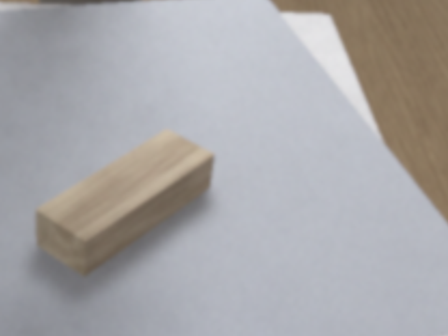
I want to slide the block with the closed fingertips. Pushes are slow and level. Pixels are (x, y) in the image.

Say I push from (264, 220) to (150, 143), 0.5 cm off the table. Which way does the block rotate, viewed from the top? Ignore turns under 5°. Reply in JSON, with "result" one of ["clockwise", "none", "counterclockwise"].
{"result": "counterclockwise"}
